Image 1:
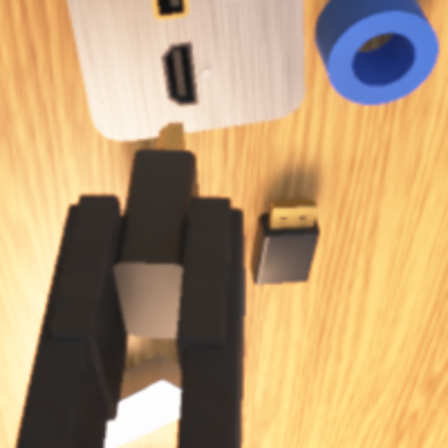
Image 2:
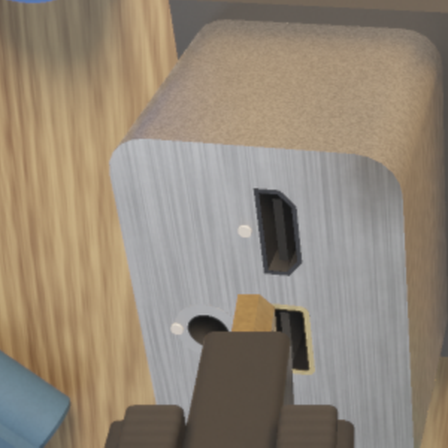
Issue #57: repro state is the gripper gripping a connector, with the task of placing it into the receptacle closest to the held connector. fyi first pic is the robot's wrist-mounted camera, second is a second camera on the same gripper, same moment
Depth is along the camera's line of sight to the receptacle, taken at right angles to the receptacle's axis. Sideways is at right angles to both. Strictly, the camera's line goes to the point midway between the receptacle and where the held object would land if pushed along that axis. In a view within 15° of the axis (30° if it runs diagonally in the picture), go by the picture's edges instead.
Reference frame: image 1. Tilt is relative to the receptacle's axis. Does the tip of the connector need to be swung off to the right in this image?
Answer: No.
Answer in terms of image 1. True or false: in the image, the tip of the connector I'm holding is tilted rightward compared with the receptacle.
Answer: True
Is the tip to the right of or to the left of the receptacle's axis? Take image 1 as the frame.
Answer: Left
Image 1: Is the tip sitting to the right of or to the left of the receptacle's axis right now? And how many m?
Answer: Left, 0.0032 m
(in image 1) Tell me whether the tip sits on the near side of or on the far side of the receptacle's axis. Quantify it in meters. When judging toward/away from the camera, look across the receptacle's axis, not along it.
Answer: Far side, 0.0001 m
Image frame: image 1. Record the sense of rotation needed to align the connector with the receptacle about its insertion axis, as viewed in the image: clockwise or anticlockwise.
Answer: anticlockwise
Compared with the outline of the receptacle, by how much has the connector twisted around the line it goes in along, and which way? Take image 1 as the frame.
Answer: Clockwise, 2°.
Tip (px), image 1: (173, 151)
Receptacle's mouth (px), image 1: (179, 75)
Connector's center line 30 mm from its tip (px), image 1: (156, 285)
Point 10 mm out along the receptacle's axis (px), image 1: (185, 108)
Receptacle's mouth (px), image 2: (279, 233)
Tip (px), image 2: (259, 333)
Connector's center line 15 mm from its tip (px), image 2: (246, 422)
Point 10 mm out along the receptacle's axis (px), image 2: (259, 277)
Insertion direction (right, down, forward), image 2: [0.18, -0.51, 0.84]
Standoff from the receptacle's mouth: 0.0209 m
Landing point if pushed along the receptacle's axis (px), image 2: (300, 234)
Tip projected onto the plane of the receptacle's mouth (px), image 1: (163, 78)
